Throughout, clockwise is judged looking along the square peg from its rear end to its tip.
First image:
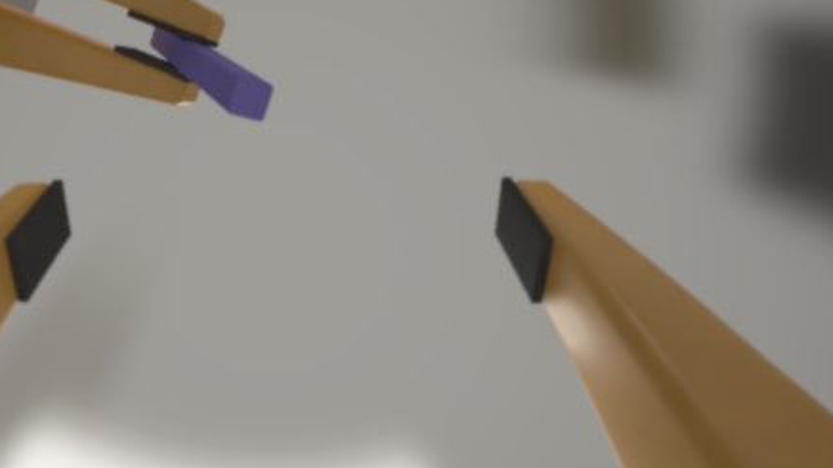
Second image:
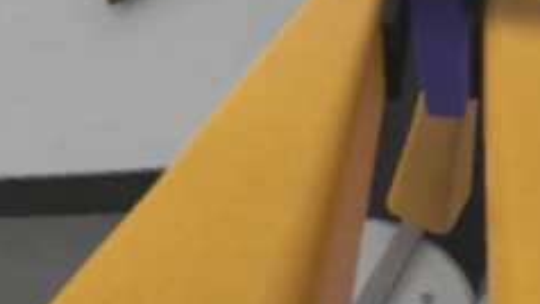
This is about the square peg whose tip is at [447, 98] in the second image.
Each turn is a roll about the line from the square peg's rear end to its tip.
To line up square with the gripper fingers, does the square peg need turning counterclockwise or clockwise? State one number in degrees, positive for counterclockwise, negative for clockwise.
4
